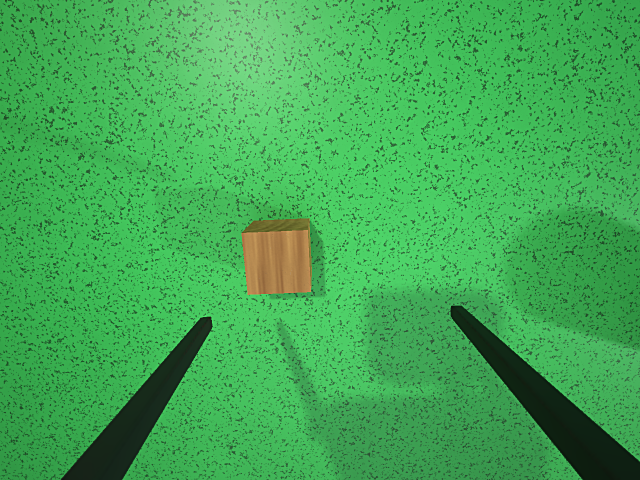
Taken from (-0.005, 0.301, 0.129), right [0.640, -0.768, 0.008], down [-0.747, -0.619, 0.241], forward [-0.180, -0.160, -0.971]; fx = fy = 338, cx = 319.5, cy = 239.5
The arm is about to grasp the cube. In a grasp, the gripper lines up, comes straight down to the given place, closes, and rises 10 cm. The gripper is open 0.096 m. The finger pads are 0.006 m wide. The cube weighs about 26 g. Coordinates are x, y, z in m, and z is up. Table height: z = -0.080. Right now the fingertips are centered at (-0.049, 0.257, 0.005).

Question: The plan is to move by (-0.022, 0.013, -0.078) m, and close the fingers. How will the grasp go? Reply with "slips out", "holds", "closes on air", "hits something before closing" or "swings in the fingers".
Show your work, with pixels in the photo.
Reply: Open fingertips: (211, 276) and (363, 269)
Their height above the table: 0.006 m
Way in: clear.
The fingers overlap it by 0.029 m from their tips.
Width at the pads: 0.034 m
Once gripped, the pads press on it head-on.
Weight: about 26 g
Center of mass: (280, 254), 0.017 m horizontally from the middle of where it's gripped
The pads can hold that.
Answer: holds
